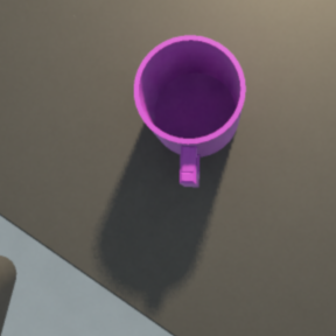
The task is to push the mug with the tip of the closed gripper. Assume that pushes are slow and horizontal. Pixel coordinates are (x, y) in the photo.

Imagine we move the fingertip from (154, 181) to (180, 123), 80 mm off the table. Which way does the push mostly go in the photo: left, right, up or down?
up

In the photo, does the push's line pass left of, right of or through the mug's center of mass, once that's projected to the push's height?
Through it

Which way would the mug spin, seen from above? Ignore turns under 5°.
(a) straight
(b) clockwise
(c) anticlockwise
a
